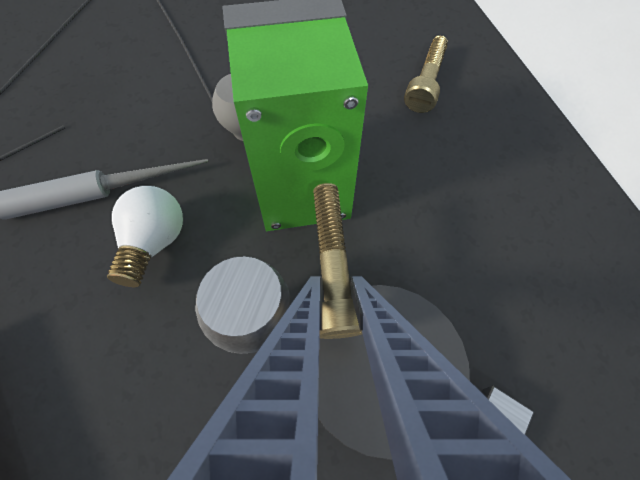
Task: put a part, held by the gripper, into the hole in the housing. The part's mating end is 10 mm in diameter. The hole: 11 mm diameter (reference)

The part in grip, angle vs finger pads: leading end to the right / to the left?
Left
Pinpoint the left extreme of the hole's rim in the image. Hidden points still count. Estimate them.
(298, 153)
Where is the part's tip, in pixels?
(325, 189)
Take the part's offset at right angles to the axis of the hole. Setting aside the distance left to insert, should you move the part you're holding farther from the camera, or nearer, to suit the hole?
Nearer
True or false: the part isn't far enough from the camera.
False
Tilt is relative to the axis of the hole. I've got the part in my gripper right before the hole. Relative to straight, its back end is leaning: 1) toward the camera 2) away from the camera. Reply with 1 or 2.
2
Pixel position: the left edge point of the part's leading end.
(313, 190)
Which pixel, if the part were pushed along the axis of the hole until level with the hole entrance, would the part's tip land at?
(321, 171)
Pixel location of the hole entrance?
(312, 150)
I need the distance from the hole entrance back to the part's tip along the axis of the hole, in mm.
9 mm
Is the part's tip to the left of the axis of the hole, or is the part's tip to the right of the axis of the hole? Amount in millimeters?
Right, 2 mm
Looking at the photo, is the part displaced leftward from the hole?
No
